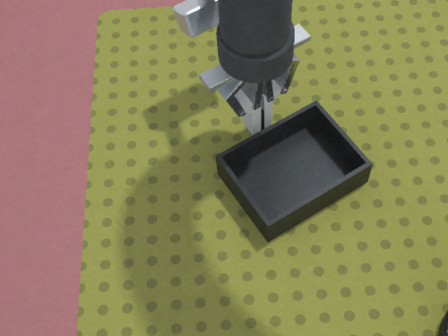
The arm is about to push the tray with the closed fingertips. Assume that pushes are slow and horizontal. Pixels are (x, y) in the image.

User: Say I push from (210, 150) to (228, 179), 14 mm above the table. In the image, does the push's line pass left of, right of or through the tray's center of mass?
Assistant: Left of it

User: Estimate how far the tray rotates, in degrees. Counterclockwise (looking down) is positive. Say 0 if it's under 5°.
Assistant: 17
